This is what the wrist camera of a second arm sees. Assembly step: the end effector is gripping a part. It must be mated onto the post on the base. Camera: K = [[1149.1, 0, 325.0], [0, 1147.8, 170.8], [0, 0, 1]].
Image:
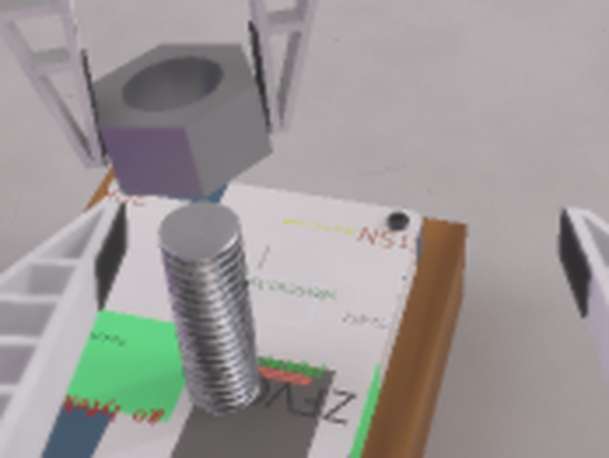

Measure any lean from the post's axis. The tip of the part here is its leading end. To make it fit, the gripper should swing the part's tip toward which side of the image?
Left
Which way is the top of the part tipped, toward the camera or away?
away
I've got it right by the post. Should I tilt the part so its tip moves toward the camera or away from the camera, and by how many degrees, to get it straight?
Tip away from the camera, 7°
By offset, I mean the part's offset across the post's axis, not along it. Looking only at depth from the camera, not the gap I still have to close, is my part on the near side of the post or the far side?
It's on the near side.
